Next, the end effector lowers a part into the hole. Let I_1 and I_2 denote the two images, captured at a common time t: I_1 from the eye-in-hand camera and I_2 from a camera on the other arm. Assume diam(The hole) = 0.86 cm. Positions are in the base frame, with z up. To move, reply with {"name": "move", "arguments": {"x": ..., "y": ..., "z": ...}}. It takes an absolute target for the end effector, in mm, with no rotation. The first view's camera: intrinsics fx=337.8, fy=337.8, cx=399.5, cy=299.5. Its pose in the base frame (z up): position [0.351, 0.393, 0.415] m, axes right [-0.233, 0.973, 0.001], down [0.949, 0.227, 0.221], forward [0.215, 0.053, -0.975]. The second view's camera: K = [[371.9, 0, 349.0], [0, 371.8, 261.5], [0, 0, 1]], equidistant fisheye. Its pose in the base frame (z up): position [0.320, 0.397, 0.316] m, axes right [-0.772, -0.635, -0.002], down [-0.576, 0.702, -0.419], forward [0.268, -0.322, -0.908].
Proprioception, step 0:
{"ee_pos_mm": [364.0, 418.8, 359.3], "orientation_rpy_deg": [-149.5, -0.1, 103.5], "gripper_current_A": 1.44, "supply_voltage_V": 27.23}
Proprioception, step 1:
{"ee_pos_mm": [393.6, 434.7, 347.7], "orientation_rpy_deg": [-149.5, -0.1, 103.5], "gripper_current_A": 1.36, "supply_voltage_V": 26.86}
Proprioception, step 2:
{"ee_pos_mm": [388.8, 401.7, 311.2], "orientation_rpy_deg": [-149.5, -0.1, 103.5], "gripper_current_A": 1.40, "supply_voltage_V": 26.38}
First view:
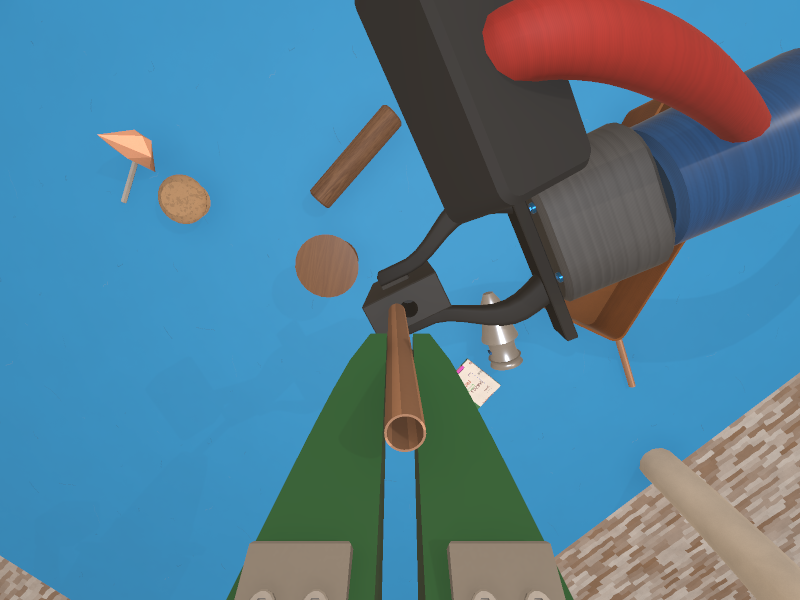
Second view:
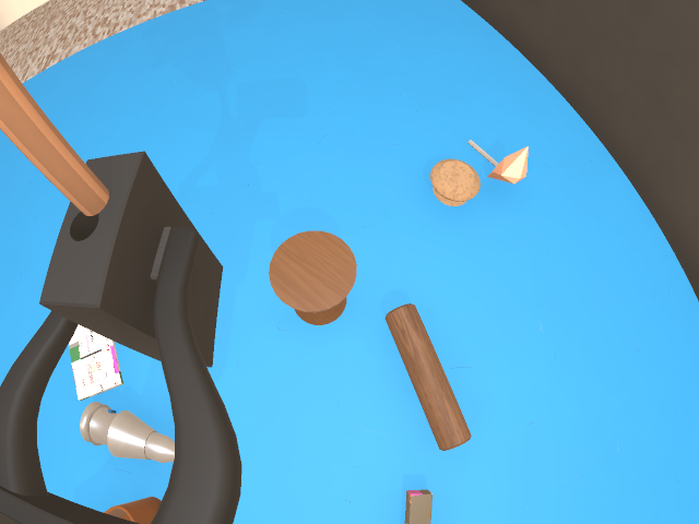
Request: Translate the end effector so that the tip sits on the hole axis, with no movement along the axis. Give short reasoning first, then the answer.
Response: Now at [388.8, 401.7, 311.2]
Move by [-2.7, 5.3, 0.0]
x: 388.8 - 2.7 = 386.1
y: 401.7 + 5.3 = 407.0
z: 311.2 + 0.0 = 311.2
Answer: {"name": "move", "arguments": {"x": 386.1, "y": 407.0, "z": 311.2}}

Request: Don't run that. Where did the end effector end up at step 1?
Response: [393.6, 434.7, 347.7]

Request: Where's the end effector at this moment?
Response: [388.8, 401.7, 311.2]
